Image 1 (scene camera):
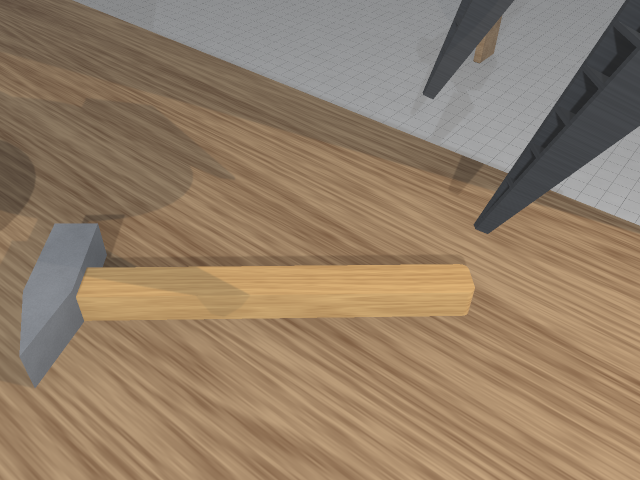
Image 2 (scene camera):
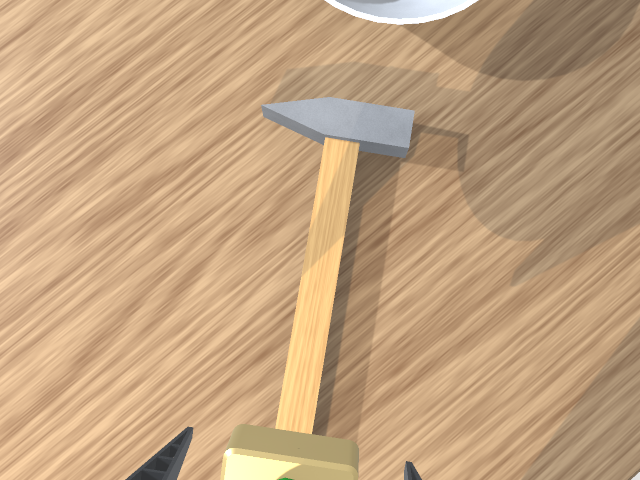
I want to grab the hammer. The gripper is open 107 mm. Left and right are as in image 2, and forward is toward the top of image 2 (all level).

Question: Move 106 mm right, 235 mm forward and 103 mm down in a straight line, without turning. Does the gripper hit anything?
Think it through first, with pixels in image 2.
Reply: Path of the gripper's tip: [298, 449] to [464, 73]
Height above the table: 94 mm to -10 mm
After 200 mm, a finger hits the hammer at [340, 150].
Answer: Yes.
